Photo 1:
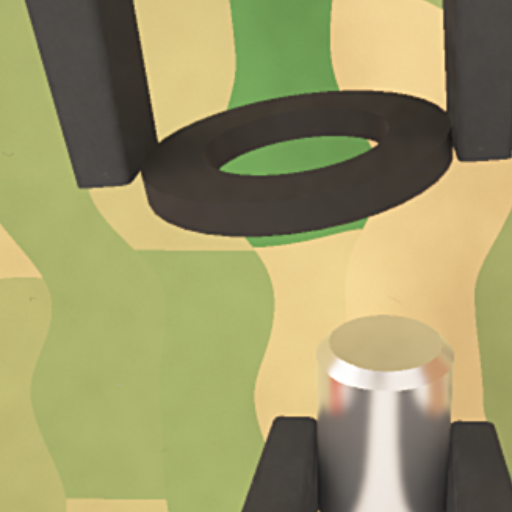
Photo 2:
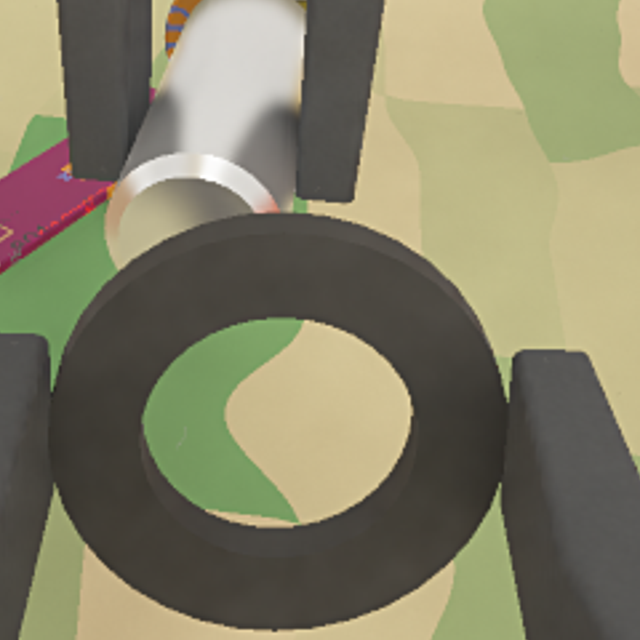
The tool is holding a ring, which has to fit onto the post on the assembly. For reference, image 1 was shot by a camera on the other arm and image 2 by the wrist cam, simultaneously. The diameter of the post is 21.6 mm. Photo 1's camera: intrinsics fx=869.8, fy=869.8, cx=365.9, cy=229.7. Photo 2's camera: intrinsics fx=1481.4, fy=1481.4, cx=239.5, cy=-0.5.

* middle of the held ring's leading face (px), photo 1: [301, 168]
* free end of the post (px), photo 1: [385, 341]
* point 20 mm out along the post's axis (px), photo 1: [388, 222]
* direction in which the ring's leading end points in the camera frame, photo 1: [0.13, 0.89, 0.43]
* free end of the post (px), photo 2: [191, 243]
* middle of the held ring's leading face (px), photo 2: [277, 413]
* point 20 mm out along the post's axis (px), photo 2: [162, 340]
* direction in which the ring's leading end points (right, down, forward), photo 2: [-0.02, -0.30, 0.95]
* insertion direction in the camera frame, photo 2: [0.12, -0.35, 0.93]
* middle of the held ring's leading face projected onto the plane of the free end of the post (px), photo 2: [300, 270]
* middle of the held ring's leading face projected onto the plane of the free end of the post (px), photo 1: [304, 332]
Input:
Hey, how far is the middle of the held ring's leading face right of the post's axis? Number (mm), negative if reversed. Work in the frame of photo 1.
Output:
-13
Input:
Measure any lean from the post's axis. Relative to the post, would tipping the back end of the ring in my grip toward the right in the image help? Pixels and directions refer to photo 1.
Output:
Yes
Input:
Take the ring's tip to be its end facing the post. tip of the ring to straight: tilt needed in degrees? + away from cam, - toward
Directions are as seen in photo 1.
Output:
-3.0°
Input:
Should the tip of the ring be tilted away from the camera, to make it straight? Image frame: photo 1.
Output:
No
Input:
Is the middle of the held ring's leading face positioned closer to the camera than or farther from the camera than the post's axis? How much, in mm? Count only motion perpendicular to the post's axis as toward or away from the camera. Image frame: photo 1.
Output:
farther, 3 mm
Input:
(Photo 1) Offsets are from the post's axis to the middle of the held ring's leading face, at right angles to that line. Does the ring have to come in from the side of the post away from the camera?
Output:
Yes
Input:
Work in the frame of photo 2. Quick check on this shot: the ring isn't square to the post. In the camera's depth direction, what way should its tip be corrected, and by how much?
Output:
Toward the camera, 4.6°
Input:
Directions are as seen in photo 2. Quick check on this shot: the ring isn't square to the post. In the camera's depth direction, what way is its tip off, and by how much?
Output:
Away from the camera, 4.6°
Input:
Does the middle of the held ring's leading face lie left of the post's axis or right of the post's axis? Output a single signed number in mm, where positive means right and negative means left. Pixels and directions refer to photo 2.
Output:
13
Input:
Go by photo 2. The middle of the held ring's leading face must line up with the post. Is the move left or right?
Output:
left
